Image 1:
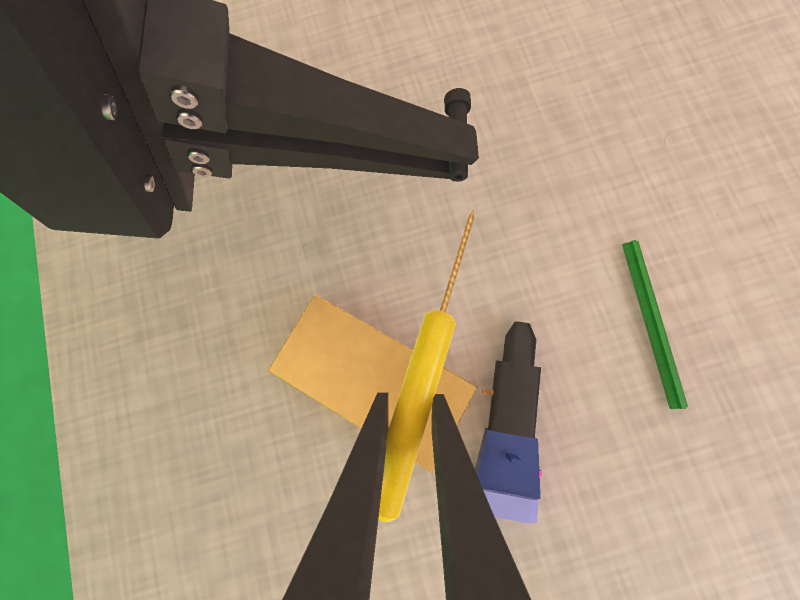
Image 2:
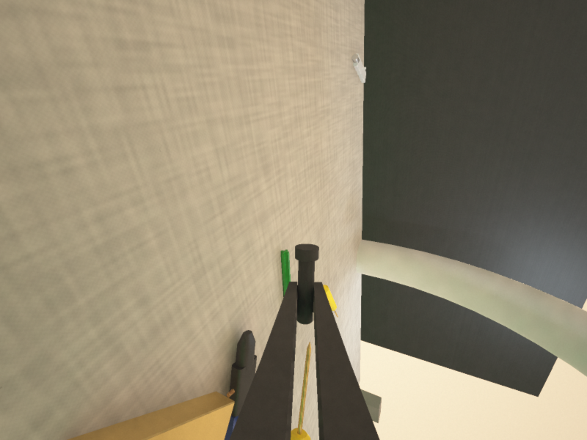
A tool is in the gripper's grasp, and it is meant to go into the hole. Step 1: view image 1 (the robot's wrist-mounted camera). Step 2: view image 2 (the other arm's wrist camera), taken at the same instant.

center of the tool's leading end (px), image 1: [473, 209]
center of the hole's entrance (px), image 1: [458, 177]
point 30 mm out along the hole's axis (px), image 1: [459, 256]
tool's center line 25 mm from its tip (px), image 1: [453, 274]
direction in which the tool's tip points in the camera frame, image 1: [0.31, -0.93, 0.20]
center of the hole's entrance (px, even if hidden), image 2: [304, 320]
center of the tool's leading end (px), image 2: [309, 341]
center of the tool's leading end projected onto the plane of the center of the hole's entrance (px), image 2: [310, 315]
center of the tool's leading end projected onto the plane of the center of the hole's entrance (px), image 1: [472, 176]

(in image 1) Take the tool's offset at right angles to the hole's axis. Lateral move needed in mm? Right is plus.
-5.2 mm

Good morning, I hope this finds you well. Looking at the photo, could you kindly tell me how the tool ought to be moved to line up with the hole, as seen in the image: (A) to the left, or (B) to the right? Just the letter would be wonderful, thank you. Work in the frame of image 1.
A

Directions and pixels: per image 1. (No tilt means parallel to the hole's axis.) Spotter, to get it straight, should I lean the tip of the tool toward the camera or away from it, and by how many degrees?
Toward the camera, 4.1°

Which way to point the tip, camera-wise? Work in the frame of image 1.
Toward the camera.

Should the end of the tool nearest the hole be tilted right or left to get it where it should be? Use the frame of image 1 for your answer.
left

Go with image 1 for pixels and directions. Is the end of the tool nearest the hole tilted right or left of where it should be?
right
